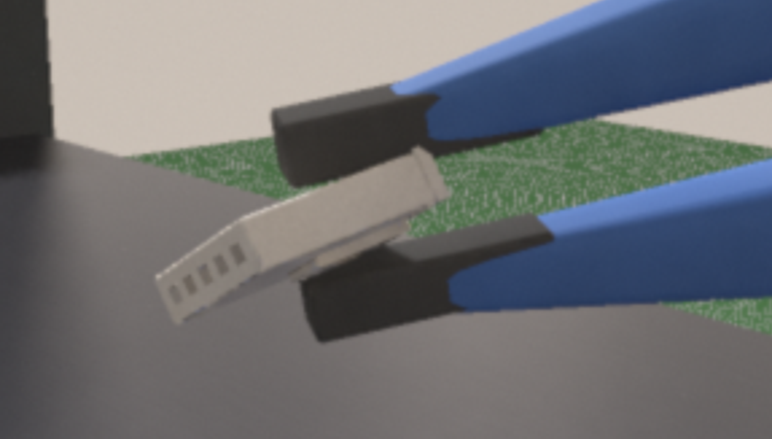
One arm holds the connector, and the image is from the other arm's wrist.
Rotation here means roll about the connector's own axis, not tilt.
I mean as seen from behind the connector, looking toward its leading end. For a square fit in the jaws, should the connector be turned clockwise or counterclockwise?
counterclockwise
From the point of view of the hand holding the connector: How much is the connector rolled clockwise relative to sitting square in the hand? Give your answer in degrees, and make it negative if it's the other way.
29
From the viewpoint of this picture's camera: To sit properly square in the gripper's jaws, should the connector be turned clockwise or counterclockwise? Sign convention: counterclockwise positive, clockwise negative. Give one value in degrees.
-29
